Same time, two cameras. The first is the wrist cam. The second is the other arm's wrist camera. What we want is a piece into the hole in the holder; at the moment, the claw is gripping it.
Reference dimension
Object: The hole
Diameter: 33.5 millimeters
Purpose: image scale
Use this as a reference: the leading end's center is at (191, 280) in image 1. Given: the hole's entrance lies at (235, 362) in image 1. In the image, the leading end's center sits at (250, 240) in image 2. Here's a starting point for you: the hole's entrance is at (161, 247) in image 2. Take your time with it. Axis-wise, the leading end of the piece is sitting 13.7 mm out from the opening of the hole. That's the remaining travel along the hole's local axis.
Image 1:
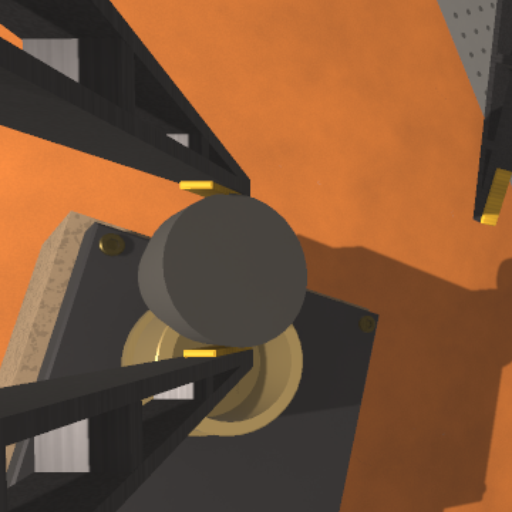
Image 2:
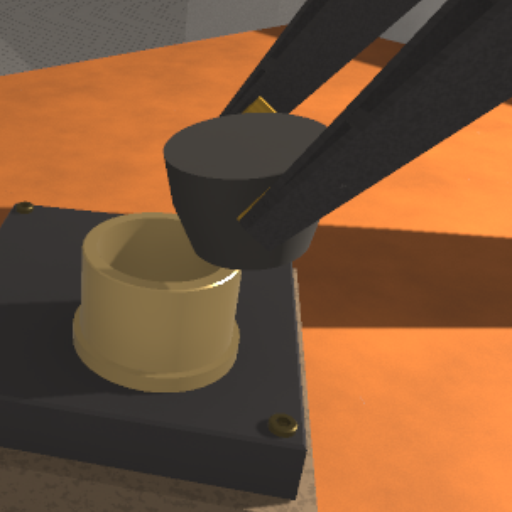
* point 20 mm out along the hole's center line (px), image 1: (264, 361)
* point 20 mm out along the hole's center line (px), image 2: (167, 177)
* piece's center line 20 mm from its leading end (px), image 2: (247, 159)
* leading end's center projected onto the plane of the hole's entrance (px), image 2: (242, 291)
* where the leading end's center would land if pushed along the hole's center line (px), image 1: (175, 285)
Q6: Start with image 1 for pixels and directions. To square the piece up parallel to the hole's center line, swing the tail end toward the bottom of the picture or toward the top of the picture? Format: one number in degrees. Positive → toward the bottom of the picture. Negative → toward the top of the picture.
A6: -2
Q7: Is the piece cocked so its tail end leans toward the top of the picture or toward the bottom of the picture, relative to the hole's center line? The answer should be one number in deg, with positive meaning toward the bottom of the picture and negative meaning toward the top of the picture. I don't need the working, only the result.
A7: +2
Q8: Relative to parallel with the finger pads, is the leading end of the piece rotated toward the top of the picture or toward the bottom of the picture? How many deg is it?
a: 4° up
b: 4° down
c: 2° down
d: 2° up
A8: b
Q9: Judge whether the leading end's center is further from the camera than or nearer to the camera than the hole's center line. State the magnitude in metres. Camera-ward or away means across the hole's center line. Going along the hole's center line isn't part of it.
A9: nearer, 0.0117 m
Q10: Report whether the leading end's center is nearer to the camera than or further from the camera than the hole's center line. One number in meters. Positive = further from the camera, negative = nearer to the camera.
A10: -0.0117
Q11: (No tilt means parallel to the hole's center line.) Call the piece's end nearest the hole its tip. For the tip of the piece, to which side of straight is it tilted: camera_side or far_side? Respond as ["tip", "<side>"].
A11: ["tip", "camera_side"]
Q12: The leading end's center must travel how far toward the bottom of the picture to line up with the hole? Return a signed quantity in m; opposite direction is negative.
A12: +0.0234
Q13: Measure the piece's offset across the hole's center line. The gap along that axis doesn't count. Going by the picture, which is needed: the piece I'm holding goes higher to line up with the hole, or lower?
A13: lower
